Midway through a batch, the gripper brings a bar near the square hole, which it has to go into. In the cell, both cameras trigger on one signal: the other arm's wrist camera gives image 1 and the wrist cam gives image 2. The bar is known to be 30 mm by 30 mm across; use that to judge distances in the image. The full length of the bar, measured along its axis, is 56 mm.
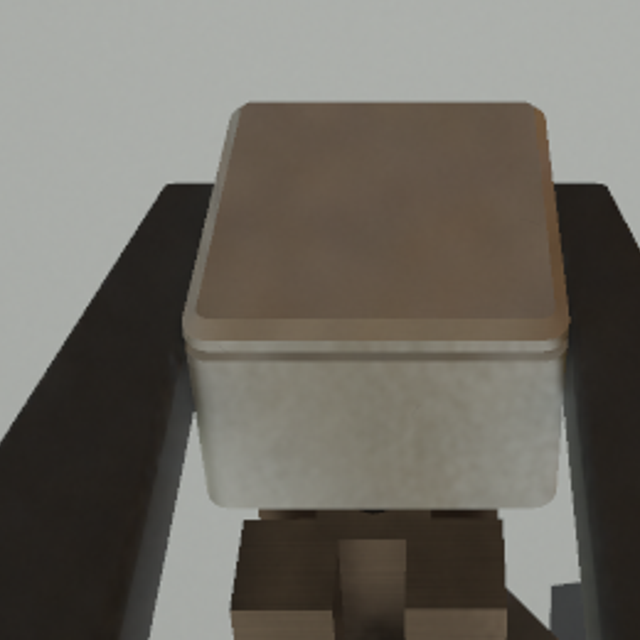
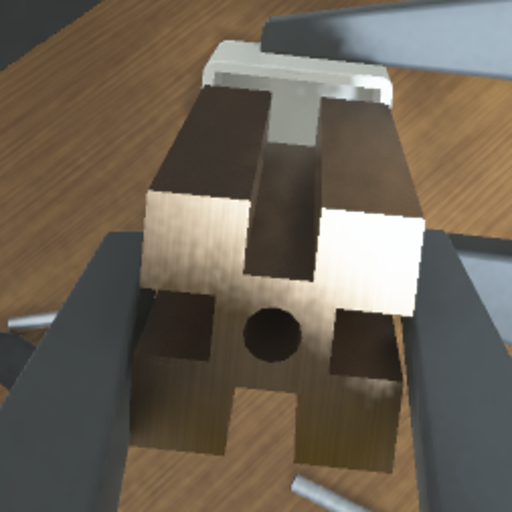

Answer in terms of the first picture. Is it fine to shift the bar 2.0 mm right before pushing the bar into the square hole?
Yes. It's already straight, so go ahead.

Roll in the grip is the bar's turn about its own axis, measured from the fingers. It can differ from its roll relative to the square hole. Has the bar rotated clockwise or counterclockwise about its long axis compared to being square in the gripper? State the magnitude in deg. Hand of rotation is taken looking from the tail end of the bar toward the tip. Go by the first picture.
Clockwise, 7 degrees

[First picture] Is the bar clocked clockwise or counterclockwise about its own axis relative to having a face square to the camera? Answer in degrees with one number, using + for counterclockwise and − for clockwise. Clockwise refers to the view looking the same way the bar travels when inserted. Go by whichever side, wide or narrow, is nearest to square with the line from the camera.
5
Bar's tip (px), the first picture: (374, 489)
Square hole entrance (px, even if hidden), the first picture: (387, 371)
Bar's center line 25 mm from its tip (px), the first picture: (381, 615)
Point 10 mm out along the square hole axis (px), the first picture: (389, 432)
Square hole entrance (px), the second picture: (289, 160)
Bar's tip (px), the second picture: (287, 182)
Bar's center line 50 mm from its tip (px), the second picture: (274, 311)
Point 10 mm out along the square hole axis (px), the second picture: (287, 176)
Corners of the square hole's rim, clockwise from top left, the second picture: (214, 71), (381, 88), (362, 248), (199, 231)
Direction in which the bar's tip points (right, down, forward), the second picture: [0.02, -0.15, 0.99]
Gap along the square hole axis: 20.2 mm
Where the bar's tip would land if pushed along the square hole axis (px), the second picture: (290, 150)
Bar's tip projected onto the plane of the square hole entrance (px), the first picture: (369, 371)
